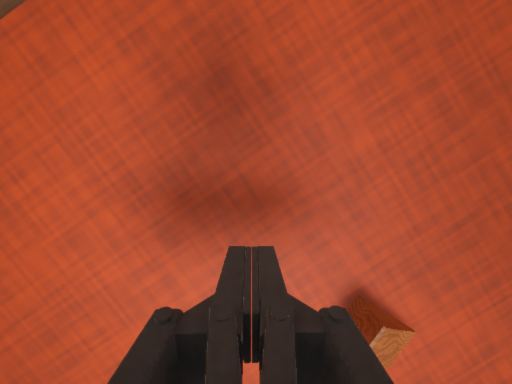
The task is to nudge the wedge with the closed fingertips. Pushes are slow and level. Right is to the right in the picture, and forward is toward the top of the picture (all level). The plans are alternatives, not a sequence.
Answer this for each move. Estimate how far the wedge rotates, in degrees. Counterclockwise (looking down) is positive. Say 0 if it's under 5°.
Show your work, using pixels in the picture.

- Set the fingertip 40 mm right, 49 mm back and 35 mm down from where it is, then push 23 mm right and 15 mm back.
Center of mass: (373, 336)
Path: (319, 320) to (358, 343)
Looking along the push, its line passes 7 mm right of the center of mass.
Pushing on the right turns it counterclockwise.
Answer: 37

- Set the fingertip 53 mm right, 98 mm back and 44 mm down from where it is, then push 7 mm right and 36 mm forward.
Center of mass: (373, 336)
Path: (333, 383) to (345, 331)
Looking along the push, its line passes 16 mm left of the center of mass.
Pushing on the left turns it clockwise.
Answer: -32

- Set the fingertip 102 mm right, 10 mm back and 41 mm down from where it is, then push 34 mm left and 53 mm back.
Center of mass: (373, 336)
Path: (422, 253) to (361, 336)
Looking along the push, its line passes 6 mm right of the center of mass.
Pushing on the right turns it counterclockwise.
Answer: 41
